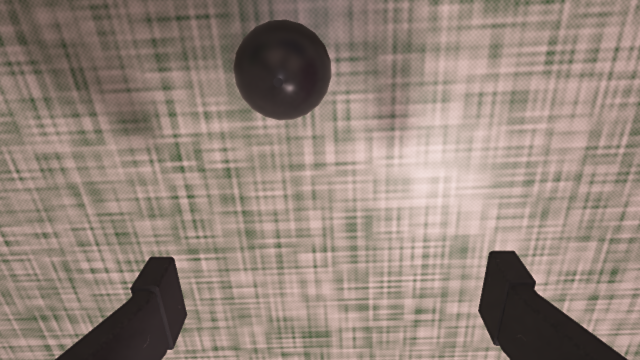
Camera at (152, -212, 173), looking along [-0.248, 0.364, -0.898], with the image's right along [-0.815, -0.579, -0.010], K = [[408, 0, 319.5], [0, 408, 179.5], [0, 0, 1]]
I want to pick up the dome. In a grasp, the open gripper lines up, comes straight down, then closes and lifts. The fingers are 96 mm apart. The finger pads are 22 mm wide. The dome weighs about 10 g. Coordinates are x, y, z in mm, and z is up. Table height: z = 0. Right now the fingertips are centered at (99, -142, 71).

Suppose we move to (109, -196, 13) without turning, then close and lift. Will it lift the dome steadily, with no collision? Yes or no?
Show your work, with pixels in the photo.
Open fingertips: (267, 90) and (513, 83)
Their height above the table: 13 mm
Way in: a finger hits the dome at (262, 80).
Answer: No
